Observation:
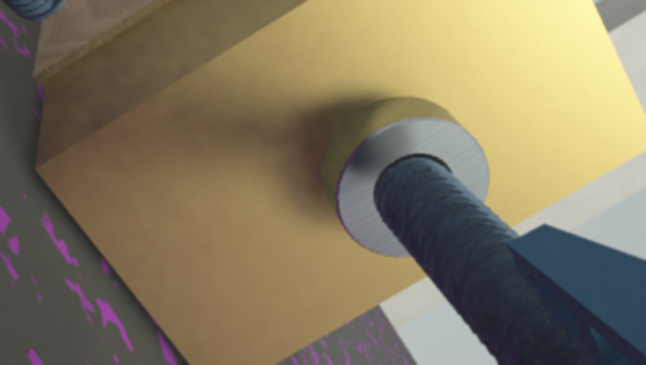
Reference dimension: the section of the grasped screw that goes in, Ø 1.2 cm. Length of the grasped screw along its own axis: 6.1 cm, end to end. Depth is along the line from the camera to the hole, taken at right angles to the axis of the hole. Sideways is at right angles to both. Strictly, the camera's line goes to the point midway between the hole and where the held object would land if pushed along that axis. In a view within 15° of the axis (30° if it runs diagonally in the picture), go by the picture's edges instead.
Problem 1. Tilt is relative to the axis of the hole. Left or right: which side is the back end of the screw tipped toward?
Right
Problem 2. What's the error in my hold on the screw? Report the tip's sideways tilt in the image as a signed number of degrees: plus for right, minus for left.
-4.4°
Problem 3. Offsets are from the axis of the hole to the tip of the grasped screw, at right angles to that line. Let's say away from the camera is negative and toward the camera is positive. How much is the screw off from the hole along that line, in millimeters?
+5 mm
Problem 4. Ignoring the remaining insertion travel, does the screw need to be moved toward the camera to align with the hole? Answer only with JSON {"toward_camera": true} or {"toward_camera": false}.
{"toward_camera": false}
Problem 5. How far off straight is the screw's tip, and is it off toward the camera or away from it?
1.5°, away from the camera
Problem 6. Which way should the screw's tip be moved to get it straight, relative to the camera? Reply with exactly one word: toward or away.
toward
